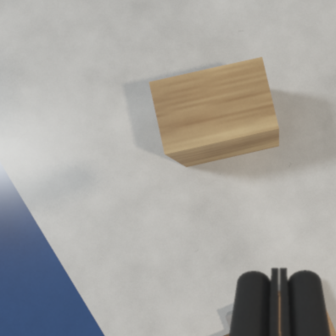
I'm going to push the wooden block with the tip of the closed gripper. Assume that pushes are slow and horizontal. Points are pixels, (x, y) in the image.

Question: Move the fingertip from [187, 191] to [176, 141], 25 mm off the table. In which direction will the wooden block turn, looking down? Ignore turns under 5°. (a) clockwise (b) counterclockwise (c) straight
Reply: a
